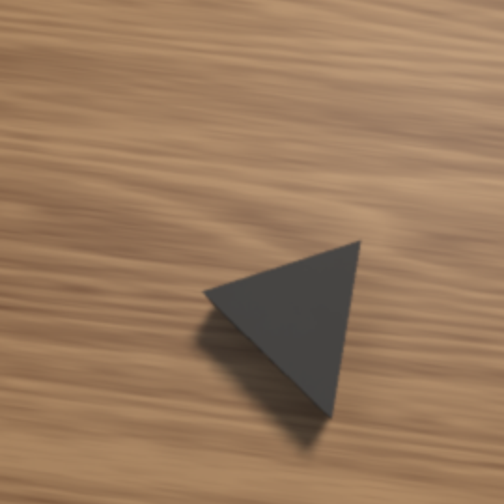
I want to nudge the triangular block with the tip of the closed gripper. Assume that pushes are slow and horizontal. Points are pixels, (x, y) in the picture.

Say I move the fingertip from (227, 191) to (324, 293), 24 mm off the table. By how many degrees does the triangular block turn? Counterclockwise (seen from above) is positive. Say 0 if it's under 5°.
-24
